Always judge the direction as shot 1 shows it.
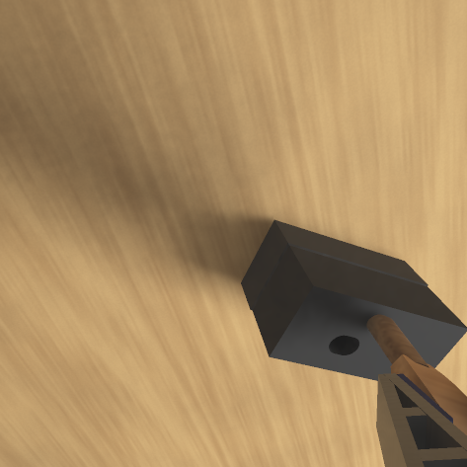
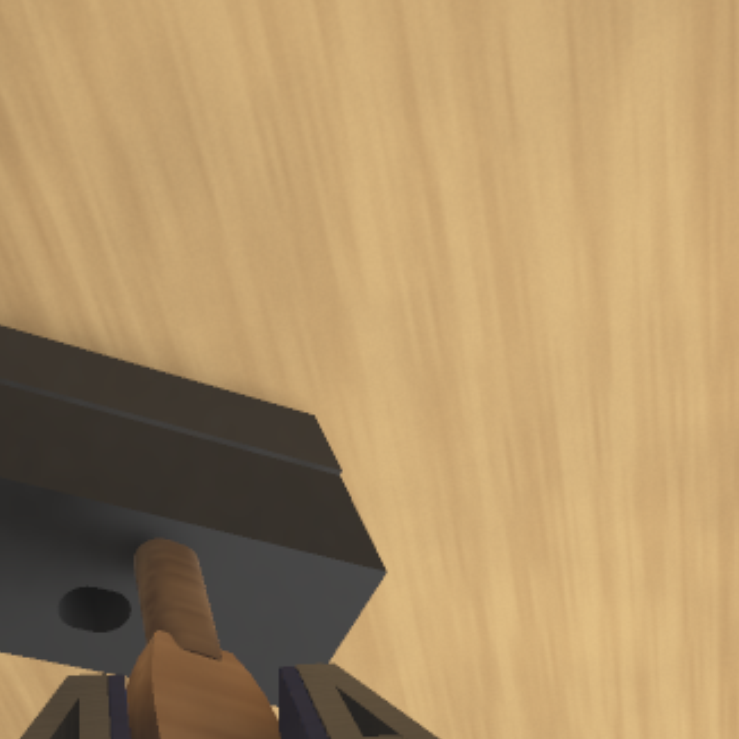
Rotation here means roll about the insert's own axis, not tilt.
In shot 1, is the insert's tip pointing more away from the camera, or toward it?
Away
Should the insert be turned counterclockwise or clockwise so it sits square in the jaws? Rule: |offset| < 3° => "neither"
Counterclockwise
